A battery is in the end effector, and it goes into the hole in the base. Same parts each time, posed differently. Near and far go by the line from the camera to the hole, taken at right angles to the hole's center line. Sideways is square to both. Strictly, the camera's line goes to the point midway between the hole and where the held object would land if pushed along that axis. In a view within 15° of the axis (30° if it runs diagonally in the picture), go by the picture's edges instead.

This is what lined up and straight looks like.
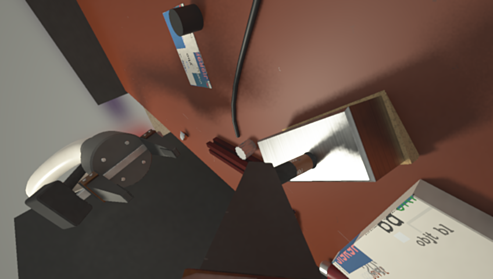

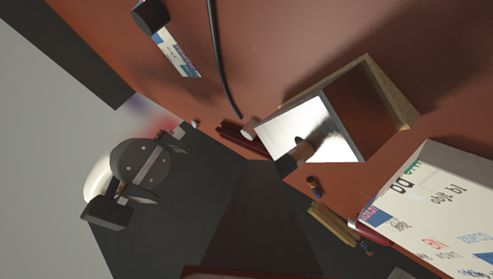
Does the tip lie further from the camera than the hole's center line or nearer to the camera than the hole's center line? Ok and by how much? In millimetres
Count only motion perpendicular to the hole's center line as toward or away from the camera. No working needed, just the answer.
Nearer, 2.8 mm
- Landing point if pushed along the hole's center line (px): (308, 148)

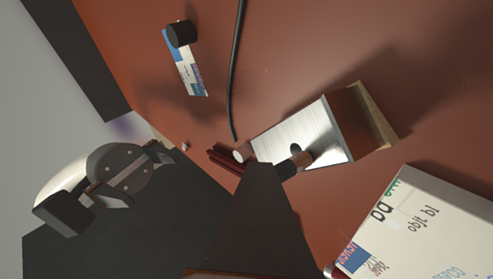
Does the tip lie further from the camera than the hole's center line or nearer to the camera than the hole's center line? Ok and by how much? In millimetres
Nearer, 7.1 mm
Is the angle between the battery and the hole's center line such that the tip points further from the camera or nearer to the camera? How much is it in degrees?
Nearer, 2 degrees
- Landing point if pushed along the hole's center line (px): (307, 157)
